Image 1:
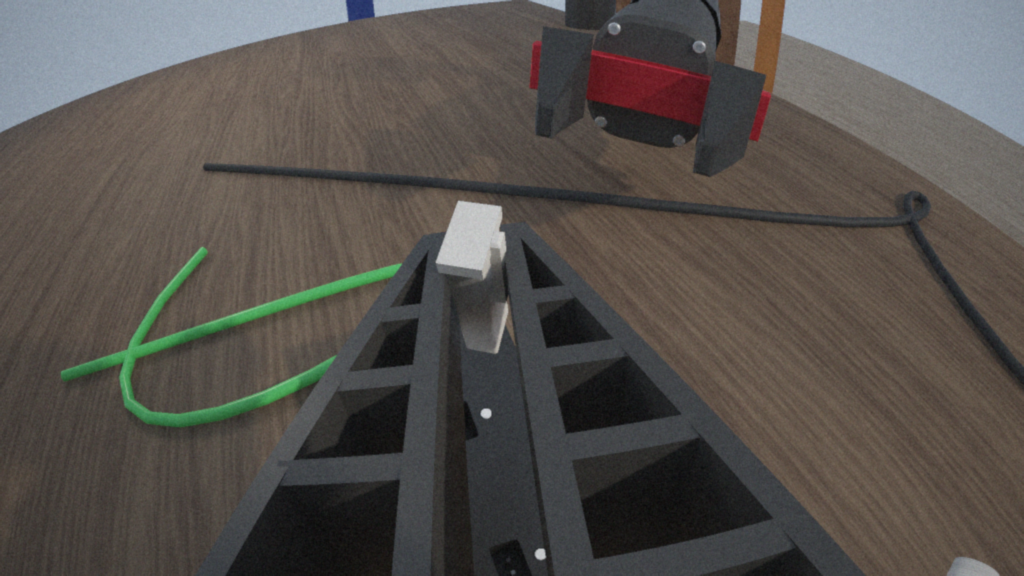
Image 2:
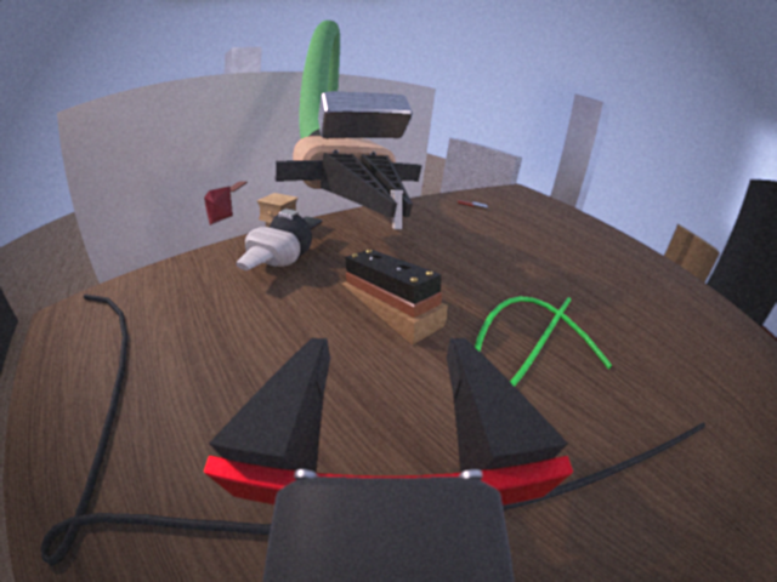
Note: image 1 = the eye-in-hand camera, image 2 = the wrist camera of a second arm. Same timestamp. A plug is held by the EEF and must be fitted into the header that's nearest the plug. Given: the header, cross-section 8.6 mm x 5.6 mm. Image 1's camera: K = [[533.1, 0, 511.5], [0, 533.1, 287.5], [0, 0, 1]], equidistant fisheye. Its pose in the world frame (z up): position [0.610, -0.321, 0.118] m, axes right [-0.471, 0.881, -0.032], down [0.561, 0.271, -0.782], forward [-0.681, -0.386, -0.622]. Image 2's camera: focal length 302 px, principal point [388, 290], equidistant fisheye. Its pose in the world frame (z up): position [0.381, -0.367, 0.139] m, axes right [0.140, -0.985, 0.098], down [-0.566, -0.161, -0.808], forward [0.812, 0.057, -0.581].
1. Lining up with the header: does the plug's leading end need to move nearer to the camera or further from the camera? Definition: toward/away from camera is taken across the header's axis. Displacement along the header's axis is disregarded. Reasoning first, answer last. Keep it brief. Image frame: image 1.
Image 1: tip at [487, 329], header at [459, 421]
Image 2: tip at [397, 228], header at [404, 267]
Let g be the gap along the axis, d the offset away from image 1's camera, and s the offset to the right in image 1
s ≈ 5.6 mm
In image 1 it looks 14.0 mm out along the axis: 0.43 g + 0.9 d - 0.05 s = 14.0
In image 2 it looks 24.7 mm out along the axis: 0.93 g - 0.33 d - 0.17 s = 24.7
Solving: g = 28.4 mm, d = 2.3 mm
Answer: nearer

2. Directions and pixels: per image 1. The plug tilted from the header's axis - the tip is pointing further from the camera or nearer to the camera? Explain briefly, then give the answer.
If it were straight, the plug would be seen about 35° from end-on
It's seen about 28° from end-on
Its tail end leans 35 - 28 = 7° nearer to the camera, so its tip points further from the camera
Answer: further

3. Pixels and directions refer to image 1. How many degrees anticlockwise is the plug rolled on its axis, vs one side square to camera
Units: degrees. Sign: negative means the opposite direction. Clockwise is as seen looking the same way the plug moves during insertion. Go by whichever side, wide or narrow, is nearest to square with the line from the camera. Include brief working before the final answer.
Across its tip, its midline runs from [472, 326] to [503, 332]
Square to the camera, that would run from [472, 332] to [503, 326]
So it's rolled about 24° clockwise
Answer: -24

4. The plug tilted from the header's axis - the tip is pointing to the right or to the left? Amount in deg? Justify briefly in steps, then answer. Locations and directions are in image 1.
Tip at [487, 329]
20 mm back along its center line: [473, 255]
If it were straight, that would be at [488, 238]
The difference has a component of 16.0 px to the left
At about 7.89 px/mm, that's 16.0 / 7.89 = 2.0 mm
Its tail end leans asin(2.0 / 20) = 6° that way, so its tip points to the right
Answer: right, 6°

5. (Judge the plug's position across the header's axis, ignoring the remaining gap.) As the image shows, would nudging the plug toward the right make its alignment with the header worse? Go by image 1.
Yes

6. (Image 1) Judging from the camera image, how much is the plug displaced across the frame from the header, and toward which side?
5.6 mm toward the right

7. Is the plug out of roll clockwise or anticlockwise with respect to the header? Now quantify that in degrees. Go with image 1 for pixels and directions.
clockwise, 32°

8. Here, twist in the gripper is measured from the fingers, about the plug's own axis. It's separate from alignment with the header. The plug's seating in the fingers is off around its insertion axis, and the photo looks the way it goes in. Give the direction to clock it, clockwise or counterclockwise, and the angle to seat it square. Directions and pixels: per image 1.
counterclockwise, 19°
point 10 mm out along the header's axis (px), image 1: [457, 398]
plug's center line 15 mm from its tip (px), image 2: [397, 205]
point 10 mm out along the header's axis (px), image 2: [404, 253]
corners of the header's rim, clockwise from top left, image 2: [397, 266], [403, 264], [411, 267], [405, 269]
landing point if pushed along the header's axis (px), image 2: [398, 269]
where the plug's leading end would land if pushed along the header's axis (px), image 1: [487, 410]
